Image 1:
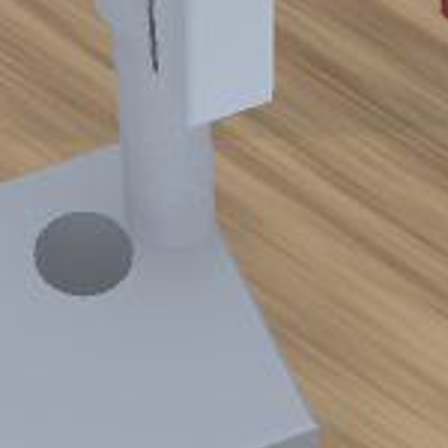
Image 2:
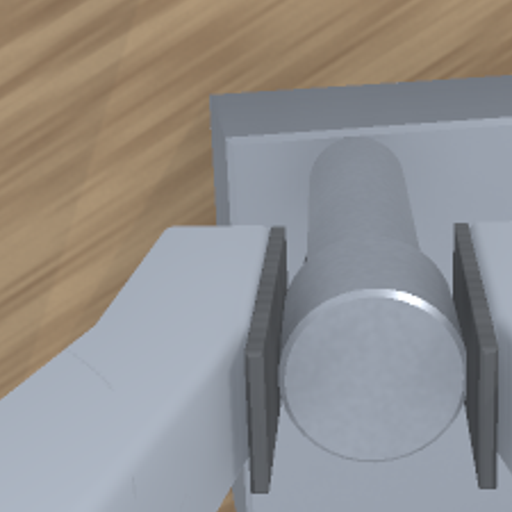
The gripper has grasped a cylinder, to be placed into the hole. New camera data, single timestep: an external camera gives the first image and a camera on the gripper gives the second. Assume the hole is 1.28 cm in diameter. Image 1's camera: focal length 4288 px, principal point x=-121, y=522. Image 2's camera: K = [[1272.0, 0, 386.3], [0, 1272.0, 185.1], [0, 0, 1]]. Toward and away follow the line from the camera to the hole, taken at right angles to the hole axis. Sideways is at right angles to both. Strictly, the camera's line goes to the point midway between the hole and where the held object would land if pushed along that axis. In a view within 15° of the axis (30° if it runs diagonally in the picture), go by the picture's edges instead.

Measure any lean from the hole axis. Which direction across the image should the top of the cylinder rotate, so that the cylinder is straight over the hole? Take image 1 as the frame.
Right
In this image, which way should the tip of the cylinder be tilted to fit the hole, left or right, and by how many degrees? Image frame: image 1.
Left, 4 degrees
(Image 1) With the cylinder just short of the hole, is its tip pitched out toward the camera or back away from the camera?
Out toward the camera
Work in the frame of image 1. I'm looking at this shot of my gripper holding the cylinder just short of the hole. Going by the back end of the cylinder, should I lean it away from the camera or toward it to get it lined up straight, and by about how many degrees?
Toward the camera, 9°
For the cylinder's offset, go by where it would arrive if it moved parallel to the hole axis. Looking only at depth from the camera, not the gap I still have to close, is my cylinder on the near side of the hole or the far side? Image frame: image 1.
It's on the far side.
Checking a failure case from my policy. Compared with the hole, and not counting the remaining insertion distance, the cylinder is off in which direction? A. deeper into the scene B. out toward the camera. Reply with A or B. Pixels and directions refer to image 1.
A
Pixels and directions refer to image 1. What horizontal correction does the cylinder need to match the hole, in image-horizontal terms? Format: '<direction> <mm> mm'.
left 11.0 mm
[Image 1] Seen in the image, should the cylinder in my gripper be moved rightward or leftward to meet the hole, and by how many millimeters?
Leftward, 11.0 mm
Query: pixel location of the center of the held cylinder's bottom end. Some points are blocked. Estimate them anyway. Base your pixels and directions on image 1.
x=171, y=223
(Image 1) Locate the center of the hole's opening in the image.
x=83, y=253
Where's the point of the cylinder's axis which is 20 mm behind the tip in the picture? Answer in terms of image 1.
x=164, y=115
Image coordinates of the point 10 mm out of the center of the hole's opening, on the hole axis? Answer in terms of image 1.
x=83, y=211
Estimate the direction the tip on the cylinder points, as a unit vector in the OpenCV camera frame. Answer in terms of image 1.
[0.10, 0.61, 0.79]
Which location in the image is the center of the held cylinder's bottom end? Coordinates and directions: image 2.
x=356, y=179
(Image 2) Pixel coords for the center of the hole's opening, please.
x=353, y=269
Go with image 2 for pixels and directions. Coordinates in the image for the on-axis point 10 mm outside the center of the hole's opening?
x=370, y=299
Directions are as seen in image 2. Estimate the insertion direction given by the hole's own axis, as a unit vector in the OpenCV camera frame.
[-0.22, -0.29, 0.93]
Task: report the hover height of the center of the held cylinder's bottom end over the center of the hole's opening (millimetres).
0.9 mm
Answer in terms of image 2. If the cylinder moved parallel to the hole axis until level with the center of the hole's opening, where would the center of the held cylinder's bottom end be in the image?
x=355, y=177
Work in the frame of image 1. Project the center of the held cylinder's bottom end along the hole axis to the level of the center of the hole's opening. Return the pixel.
x=170, y=226
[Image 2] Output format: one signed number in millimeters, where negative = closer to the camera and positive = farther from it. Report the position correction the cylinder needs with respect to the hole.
10.2
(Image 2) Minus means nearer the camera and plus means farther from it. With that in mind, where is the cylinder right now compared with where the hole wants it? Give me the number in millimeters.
-10.2 mm
